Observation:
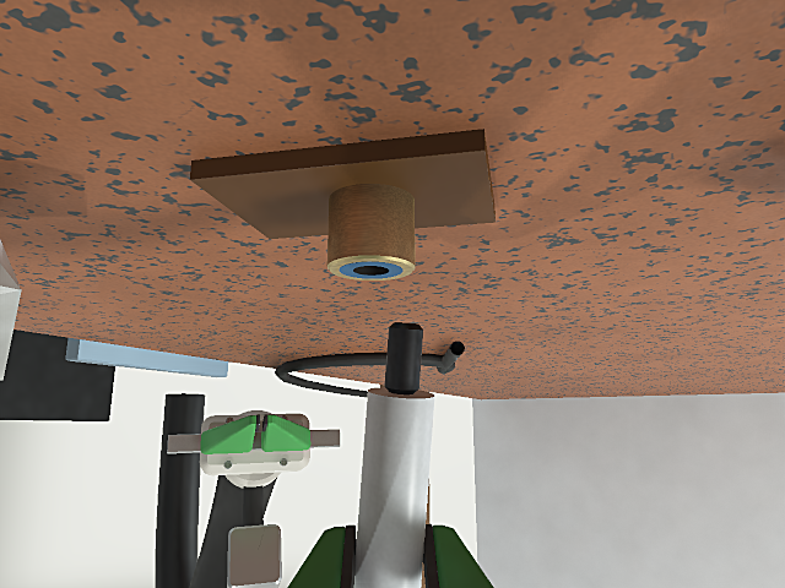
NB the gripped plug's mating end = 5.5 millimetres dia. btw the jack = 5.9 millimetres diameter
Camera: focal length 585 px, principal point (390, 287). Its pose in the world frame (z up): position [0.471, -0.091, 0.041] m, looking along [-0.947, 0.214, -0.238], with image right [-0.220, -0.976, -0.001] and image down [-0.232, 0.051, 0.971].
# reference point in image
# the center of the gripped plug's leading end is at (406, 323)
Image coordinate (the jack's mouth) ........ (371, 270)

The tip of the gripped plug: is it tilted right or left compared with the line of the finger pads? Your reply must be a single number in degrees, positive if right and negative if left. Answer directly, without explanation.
5
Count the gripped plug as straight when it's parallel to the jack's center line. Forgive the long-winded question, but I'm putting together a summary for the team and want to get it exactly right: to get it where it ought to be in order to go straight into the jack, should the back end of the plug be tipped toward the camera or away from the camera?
Toward
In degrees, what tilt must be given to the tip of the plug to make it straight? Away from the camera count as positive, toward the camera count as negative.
+12°
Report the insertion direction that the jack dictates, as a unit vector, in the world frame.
[0.00, 0.00, -1.00]
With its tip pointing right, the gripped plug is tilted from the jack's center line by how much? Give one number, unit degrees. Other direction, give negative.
4
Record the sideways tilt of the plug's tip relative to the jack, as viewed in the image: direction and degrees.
Right, 4°
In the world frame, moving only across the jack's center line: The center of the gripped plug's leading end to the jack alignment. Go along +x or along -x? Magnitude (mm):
+x, 1.2 mm
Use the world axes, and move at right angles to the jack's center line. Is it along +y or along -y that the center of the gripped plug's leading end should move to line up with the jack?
+y
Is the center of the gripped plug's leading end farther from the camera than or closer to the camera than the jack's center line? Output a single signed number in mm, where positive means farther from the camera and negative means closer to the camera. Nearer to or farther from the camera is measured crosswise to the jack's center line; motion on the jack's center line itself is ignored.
0.0
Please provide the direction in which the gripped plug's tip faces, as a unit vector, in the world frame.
[0.19, -0.12, -0.97]
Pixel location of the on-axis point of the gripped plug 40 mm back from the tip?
(387, 578)
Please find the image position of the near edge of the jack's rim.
(370, 265)
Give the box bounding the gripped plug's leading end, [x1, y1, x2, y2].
[394, 322, 418, 324]
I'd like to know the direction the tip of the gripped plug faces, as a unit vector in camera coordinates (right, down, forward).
[0.07, -1.00, 0.03]
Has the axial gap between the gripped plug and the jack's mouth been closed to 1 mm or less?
no
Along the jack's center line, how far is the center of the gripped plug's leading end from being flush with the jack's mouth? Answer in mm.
8.6 mm
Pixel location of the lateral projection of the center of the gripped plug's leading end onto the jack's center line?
(370, 323)
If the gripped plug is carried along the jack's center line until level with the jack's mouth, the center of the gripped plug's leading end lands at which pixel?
(406, 270)
